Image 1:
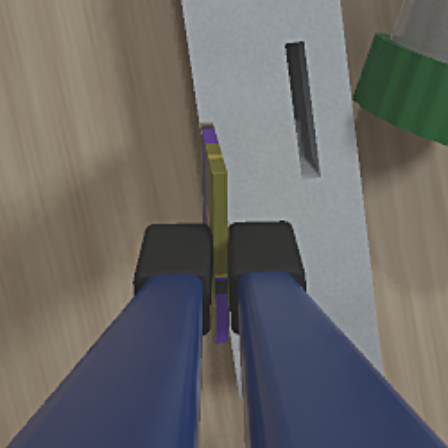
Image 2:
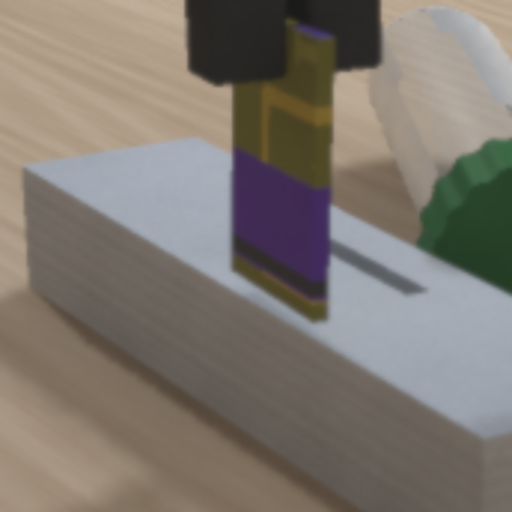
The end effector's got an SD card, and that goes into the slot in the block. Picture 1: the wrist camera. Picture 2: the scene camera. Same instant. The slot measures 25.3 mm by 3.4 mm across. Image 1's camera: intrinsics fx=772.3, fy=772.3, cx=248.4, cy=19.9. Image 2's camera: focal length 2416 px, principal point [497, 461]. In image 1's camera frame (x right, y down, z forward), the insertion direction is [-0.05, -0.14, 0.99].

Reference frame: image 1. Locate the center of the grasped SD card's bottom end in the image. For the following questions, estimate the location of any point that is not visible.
[208, 189]

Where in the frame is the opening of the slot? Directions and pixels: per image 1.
[303, 111]

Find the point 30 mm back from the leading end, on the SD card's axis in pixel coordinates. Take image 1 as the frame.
[220, 253]

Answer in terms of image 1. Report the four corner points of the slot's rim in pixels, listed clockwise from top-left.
[284, 43], [304, 41], [320, 177], [302, 180]

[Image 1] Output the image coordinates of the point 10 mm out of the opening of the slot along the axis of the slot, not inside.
[310, 126]

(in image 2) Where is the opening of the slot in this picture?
[363, 263]

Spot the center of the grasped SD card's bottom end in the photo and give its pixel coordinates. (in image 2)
[277, 295]

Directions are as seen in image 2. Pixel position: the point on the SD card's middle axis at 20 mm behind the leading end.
[280, 125]

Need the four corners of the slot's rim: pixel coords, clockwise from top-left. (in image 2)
[299, 238], [322, 233], [431, 290], [407, 295]

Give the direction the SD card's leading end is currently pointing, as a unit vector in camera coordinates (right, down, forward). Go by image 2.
[-0.05, 0.94, 0.33]

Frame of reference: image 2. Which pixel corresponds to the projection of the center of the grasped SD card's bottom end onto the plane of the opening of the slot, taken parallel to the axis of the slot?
[278, 317]

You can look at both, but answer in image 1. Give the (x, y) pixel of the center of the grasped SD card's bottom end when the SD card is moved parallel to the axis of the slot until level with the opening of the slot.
[208, 184]

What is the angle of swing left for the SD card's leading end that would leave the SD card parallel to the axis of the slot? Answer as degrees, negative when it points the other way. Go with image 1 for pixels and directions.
-4

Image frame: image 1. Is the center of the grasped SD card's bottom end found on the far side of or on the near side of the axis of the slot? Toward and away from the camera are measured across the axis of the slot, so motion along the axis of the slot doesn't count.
Far side

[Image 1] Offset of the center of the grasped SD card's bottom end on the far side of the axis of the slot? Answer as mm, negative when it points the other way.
+10.0

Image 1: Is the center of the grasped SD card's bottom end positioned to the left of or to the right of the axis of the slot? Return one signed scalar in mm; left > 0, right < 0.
+19.2

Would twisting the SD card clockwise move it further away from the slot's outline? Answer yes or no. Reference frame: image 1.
Yes

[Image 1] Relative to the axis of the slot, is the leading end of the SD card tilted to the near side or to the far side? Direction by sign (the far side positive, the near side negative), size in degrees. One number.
+3
